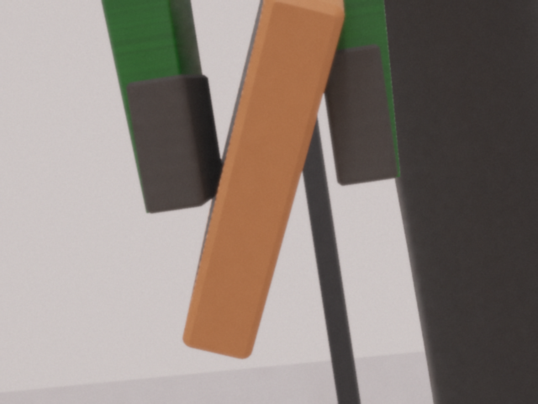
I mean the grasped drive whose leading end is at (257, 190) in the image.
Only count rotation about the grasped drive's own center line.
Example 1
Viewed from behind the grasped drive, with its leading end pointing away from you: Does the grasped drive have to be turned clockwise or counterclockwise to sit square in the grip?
clockwise
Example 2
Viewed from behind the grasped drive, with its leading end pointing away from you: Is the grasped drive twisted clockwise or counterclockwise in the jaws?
counterclockwise
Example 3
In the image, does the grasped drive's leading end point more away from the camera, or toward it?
toward
